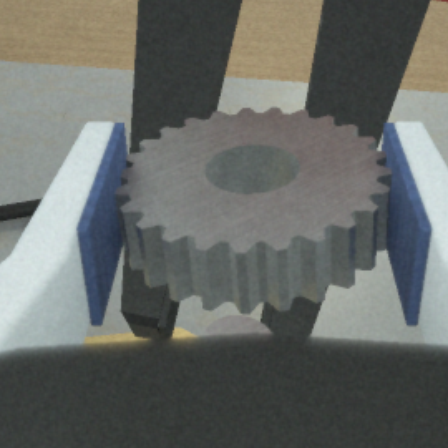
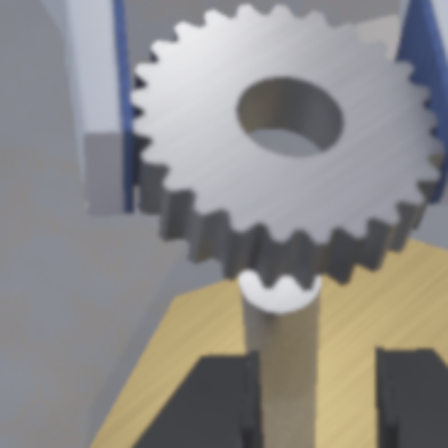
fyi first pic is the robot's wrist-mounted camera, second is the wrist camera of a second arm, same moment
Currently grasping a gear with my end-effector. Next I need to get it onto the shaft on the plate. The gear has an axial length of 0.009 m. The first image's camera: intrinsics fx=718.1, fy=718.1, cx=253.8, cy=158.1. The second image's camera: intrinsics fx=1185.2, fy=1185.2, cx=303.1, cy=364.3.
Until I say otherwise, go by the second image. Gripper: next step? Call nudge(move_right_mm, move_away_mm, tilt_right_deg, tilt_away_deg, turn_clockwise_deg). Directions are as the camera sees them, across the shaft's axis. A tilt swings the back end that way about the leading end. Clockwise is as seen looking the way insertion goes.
nudge(0.0, -0.3, -9, -1, 0)
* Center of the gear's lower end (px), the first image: [255, 223]
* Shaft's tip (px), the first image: [239, 340]
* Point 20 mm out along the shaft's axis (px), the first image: [253, 238]
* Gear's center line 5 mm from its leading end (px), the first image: [253, 193]
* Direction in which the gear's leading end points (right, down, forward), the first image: [0.05, 0.87, 0.50]
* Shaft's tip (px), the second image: [280, 277]
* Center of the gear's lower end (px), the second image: [278, 168]
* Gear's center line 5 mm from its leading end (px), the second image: [284, 140]
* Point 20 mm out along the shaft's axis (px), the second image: [279, 185]
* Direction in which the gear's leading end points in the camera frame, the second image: [-0.17, 0.53, 0.83]
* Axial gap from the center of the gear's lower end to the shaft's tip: 22.9 mm
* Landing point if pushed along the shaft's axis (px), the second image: [280, 276]
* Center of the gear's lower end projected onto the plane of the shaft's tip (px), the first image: [239, 341]
